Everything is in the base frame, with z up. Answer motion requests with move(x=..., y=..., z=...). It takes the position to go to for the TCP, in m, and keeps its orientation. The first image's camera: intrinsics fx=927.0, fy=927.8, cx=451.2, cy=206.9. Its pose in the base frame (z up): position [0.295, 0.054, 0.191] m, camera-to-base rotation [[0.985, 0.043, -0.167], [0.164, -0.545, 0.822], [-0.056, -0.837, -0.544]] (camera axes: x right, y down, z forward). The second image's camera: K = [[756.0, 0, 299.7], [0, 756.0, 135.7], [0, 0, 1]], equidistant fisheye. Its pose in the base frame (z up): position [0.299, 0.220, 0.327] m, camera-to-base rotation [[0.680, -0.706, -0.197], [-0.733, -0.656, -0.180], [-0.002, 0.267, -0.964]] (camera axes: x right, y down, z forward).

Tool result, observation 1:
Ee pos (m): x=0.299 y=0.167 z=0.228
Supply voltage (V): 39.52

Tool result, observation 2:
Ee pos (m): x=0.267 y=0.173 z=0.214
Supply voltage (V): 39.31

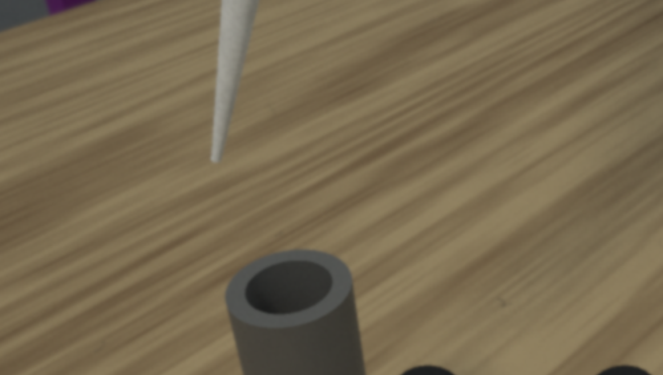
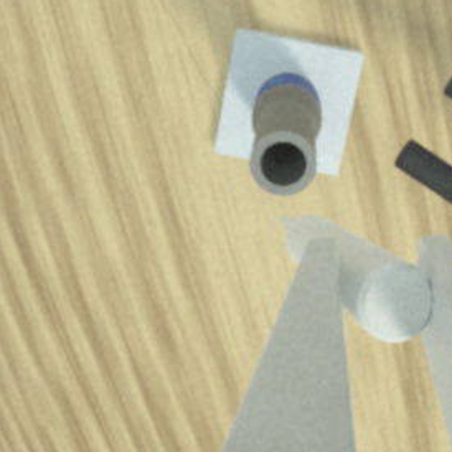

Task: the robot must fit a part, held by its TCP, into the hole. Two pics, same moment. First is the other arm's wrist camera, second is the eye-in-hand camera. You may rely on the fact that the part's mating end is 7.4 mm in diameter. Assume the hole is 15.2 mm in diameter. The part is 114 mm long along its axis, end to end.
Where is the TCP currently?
x=0.267 y=0.173 z=0.214
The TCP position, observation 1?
x=0.299 y=0.167 z=0.228
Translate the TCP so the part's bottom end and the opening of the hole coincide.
move(x=0.273, y=0.178, z=0.186)
